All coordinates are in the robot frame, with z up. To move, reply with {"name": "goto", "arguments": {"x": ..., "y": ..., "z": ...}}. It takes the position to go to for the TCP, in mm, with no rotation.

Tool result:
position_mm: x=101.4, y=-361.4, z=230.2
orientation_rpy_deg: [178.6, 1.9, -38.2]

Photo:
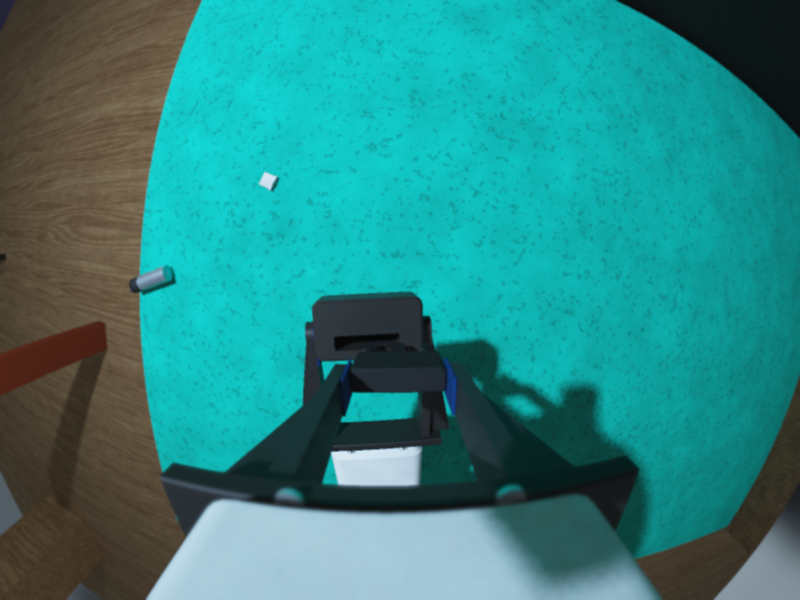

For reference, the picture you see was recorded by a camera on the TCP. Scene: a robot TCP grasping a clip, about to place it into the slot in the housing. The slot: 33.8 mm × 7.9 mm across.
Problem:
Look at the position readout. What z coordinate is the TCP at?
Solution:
230.2 mm
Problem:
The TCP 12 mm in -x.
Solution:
{"name": "goto", "arguments": {"x": 89.4, "y": -361.4, "z": 230.2}}
